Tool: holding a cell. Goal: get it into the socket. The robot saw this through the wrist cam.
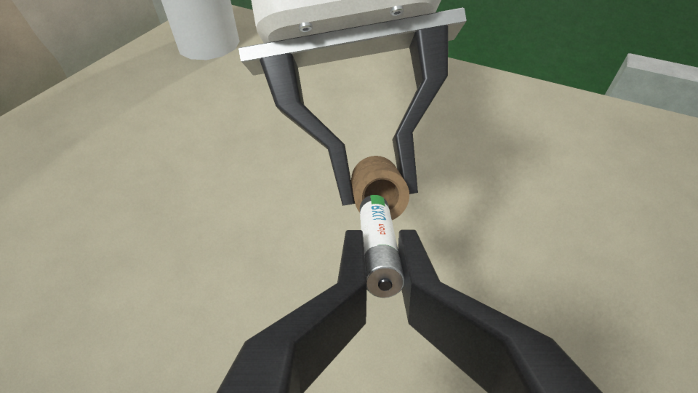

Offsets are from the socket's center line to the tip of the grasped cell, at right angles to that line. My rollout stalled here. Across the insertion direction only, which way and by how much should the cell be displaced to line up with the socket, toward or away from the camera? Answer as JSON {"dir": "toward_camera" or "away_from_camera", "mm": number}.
{"dir": "toward_camera", "mm": 2}
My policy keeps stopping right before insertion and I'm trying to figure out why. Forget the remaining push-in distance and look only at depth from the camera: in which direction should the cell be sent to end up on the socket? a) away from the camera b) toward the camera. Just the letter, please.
b
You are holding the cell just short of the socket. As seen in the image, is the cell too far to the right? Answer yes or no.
No
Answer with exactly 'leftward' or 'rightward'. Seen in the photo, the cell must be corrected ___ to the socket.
rightward
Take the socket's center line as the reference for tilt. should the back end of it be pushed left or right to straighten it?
right
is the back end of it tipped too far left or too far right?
left
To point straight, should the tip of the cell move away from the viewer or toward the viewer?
away
